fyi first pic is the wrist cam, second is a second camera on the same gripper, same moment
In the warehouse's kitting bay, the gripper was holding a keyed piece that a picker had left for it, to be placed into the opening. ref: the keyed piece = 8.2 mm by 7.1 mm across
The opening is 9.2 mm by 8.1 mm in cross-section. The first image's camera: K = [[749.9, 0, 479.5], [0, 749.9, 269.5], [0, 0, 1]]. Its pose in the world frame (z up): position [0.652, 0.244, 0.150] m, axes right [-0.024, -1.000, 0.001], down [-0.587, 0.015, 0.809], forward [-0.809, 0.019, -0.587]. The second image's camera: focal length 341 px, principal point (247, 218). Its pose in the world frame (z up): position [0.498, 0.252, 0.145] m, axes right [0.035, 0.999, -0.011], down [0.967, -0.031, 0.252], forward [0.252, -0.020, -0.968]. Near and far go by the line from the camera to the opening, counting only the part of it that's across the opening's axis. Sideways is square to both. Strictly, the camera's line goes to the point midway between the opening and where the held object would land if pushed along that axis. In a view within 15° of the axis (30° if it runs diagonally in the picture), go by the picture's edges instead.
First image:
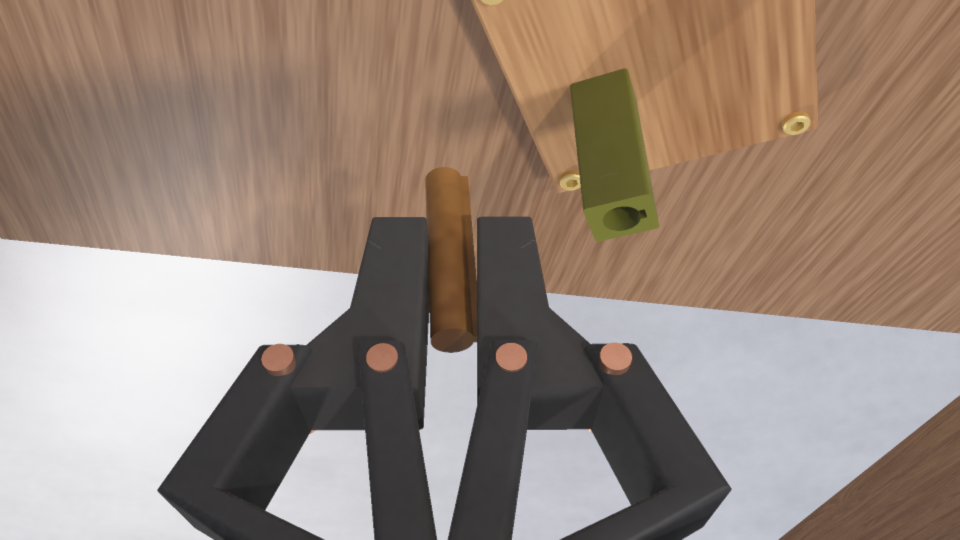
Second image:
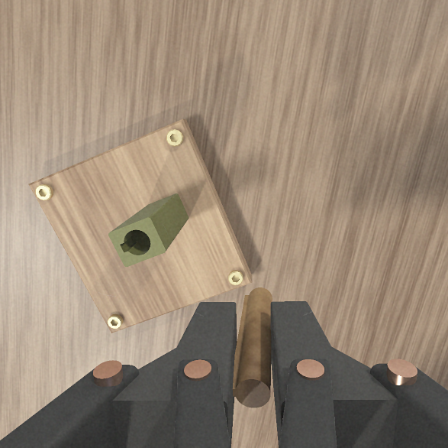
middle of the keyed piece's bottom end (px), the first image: (443, 180)
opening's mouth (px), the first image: (621, 218)
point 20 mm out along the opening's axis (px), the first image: (633, 297)
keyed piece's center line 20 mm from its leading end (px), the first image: (448, 261)
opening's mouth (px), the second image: (137, 242)
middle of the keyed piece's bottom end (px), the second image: (260, 298)
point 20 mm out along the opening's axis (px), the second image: (110, 269)
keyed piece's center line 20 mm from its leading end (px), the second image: (257, 340)
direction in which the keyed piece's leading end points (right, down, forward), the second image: [0.08, -0.30, 0.95]
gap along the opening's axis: 4.1 mm
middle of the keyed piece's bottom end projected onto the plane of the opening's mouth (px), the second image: (260, 291)
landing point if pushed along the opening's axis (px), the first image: (444, 165)

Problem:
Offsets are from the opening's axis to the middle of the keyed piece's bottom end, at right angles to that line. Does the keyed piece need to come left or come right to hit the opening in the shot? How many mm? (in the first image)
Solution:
Right, 35.1 mm

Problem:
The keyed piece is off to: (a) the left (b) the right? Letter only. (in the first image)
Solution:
a

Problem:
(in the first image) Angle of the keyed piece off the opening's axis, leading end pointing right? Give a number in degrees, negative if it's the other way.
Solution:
-4

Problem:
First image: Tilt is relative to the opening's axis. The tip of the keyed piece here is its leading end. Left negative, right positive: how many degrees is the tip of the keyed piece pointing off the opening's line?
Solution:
-4°

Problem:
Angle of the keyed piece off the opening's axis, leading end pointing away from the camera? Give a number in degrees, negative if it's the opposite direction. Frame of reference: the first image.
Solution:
+2

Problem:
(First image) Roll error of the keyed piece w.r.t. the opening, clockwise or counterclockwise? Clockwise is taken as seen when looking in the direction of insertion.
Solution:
clockwise

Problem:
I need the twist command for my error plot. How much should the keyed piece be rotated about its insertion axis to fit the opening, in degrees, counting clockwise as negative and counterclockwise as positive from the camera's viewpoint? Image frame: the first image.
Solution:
21°

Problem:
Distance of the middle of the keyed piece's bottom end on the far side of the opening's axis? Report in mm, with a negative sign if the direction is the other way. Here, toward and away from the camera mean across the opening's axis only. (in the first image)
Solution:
-20.0

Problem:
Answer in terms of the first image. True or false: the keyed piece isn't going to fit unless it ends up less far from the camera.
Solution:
False

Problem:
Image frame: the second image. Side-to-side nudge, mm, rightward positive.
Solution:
-40.4 mm

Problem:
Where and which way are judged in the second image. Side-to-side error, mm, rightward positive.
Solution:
40.4 mm
